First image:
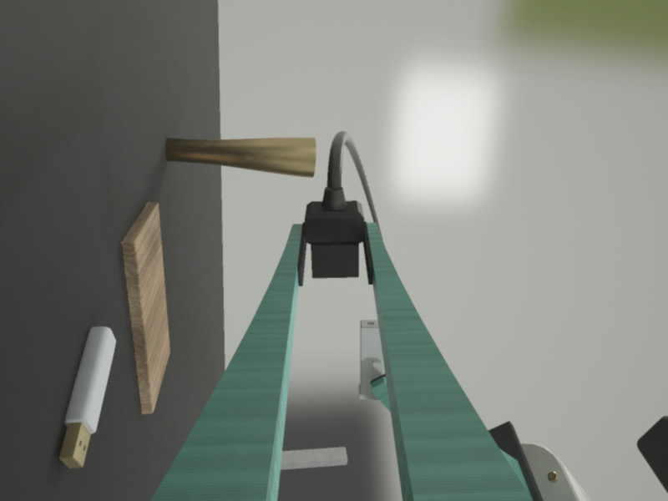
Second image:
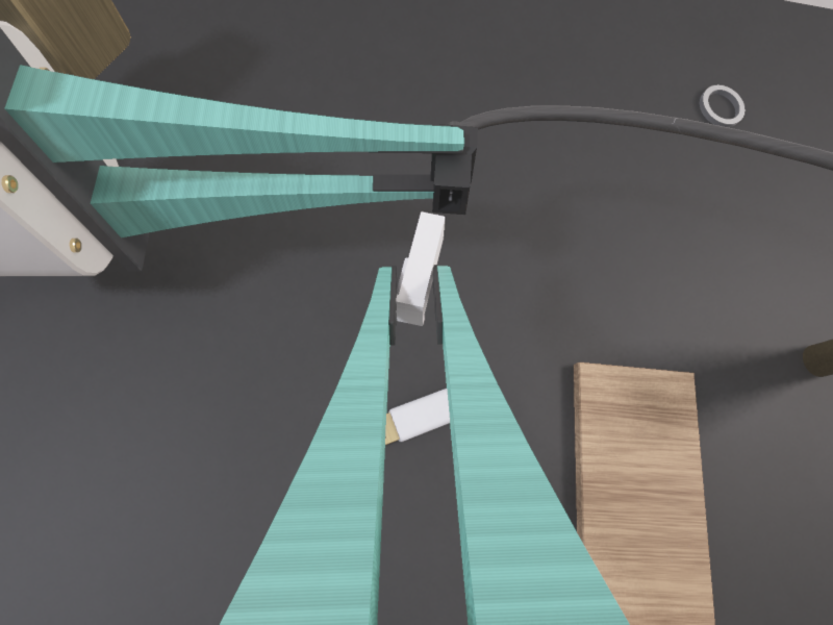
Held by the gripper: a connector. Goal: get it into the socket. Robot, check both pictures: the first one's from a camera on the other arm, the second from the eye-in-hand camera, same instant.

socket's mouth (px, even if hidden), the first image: [335, 271]
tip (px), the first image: [376, 323]
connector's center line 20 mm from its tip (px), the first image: [376, 373]
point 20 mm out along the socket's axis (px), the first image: [336, 319]
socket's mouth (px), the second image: [450, 200]
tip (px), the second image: [432, 224]
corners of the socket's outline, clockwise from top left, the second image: [440, 188], [463, 190], [460, 211], [438, 210]
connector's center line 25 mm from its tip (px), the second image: [412, 302]
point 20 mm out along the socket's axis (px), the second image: [447, 255]
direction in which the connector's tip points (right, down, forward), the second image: [0.22, -0.89, 0.39]
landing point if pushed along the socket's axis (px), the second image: [436, 171]
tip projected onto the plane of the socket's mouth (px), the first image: [377, 276]
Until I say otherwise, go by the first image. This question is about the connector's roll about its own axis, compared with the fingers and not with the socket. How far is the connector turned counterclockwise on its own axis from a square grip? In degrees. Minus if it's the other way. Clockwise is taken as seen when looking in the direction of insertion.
0
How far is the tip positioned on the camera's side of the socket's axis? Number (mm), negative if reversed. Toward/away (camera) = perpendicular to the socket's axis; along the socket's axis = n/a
4
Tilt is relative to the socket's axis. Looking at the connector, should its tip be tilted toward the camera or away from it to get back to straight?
toward
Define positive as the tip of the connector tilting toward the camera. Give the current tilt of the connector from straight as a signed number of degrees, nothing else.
-9
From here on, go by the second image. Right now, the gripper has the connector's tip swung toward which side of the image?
Right
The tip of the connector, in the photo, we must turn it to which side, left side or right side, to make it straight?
left
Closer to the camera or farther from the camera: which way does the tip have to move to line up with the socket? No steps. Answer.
farther
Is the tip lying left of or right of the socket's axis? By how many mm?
left, 5 mm
